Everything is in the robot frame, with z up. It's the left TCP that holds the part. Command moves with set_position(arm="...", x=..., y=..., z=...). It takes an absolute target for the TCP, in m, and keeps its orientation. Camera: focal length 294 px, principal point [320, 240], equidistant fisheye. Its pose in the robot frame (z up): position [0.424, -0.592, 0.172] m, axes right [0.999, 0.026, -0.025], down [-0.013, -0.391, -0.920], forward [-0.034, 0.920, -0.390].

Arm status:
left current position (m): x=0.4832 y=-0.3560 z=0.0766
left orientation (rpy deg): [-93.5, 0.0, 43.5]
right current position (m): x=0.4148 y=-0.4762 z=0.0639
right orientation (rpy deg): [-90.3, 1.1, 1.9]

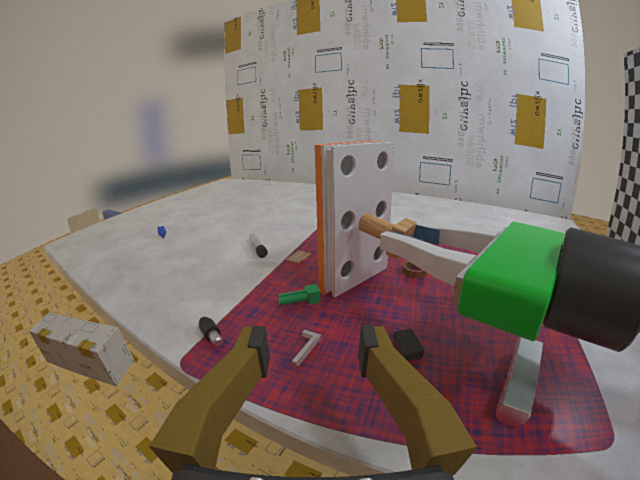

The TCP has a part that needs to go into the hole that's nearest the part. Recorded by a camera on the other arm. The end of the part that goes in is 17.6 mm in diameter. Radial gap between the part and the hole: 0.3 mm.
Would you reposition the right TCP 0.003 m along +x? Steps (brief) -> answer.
Now at x=0.4148 y=-0.4762 z=0.0639
Move by x=0.0030 y=0.0000 z=0.0000
x: 0.4148 + 0.0030 = 0.4178
y: -0.4762 + 0.0000 = -0.4762
z: 0.0639 + 0.0000 = 0.0639
Answer: set_position(arm="right", x=0.4178, y=-0.4762, z=0.0639)
